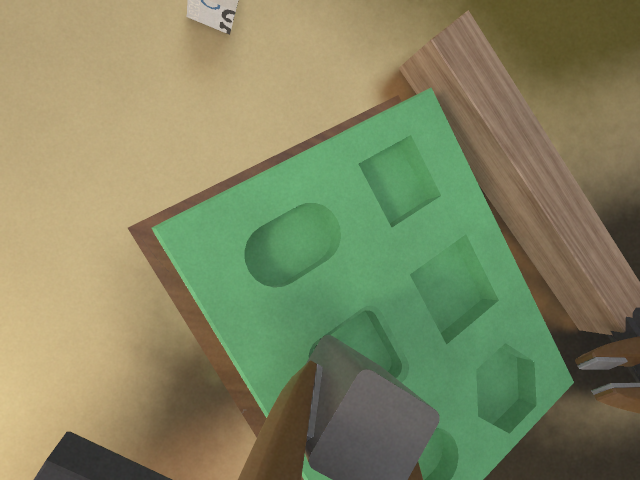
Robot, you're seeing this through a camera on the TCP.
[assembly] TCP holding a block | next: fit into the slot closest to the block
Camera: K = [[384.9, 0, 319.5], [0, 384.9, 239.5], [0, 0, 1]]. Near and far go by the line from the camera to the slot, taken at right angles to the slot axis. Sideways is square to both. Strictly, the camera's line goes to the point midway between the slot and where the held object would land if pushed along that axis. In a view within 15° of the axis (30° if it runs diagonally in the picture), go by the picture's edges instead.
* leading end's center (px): (336, 386)
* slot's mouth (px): (361, 362)
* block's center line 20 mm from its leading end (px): (355, 411)
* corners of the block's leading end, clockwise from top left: (325, 331), (387, 370), (346, 440), (280, 403)
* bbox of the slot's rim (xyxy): [309, 306, 408, 421]
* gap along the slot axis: 10 mm
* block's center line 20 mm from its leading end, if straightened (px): (362, 405)
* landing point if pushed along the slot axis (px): (325, 378)

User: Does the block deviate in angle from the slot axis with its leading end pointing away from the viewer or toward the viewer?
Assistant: away

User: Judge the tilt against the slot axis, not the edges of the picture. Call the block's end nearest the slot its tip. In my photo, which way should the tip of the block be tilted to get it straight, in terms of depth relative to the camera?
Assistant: Toward the camera

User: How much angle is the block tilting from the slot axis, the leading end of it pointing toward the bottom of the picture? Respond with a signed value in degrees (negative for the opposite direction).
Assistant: -7

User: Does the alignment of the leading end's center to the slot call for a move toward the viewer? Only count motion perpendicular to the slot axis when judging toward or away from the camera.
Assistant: no

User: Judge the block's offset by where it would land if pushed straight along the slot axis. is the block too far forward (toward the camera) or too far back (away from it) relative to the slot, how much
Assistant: too far forward, 10 mm

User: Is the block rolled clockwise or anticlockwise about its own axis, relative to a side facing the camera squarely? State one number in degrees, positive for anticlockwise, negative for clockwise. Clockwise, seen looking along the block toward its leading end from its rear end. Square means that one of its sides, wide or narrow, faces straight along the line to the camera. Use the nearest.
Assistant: 19

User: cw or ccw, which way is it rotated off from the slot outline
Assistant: ccw
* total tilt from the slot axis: 8°
